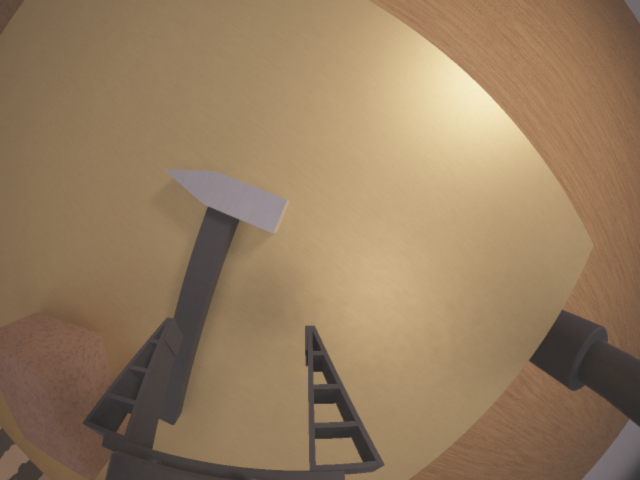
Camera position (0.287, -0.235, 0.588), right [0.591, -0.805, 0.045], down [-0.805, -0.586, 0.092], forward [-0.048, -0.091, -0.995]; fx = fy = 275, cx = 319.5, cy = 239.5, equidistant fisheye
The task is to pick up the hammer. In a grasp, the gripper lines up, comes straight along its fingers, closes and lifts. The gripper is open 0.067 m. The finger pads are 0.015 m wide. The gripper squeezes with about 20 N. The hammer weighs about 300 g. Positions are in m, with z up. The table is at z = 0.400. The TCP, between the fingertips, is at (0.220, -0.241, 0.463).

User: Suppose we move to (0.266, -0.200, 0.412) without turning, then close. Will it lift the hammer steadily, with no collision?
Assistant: Yes.

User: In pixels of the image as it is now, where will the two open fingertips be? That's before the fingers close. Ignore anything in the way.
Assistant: (197, 210) and (296, 209)

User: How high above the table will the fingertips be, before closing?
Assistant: 0.012 m
